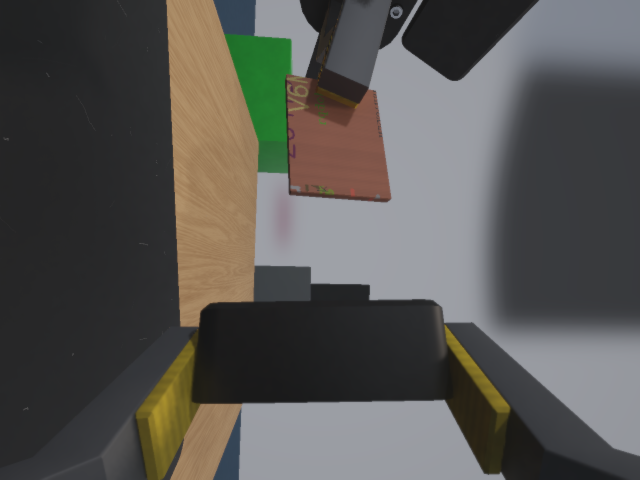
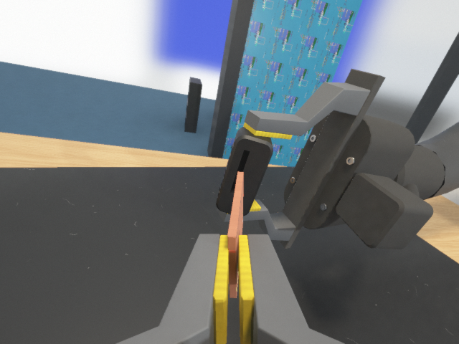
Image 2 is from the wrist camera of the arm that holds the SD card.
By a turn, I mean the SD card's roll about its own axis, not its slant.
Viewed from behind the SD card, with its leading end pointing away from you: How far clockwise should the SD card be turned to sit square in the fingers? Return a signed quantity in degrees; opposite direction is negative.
0.7
